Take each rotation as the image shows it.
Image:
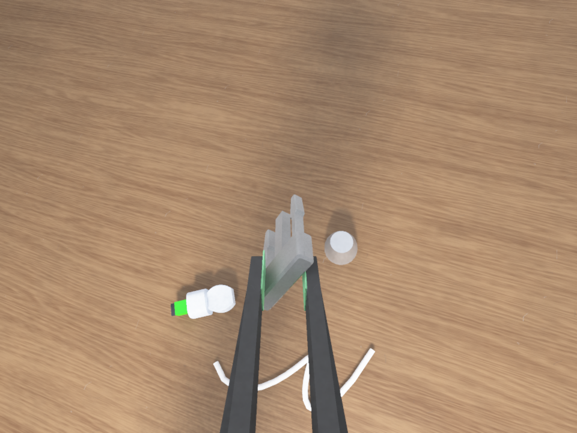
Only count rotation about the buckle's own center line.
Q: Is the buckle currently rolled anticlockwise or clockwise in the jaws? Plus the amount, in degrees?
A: Clockwise, 31 degrees
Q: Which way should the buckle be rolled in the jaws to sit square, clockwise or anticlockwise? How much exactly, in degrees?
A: Anticlockwise, 31 degrees
